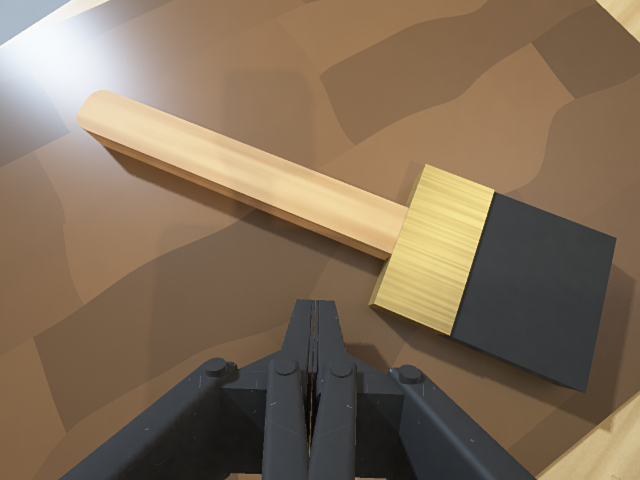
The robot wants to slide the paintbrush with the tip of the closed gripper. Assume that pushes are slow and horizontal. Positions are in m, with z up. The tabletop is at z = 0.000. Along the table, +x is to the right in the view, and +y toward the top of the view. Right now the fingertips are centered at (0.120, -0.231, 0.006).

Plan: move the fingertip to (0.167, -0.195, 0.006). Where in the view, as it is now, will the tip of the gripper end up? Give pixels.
(443, 229)

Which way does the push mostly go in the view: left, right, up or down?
right

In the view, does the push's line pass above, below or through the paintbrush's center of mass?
Below it

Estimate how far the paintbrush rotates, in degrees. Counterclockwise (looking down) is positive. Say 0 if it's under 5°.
18
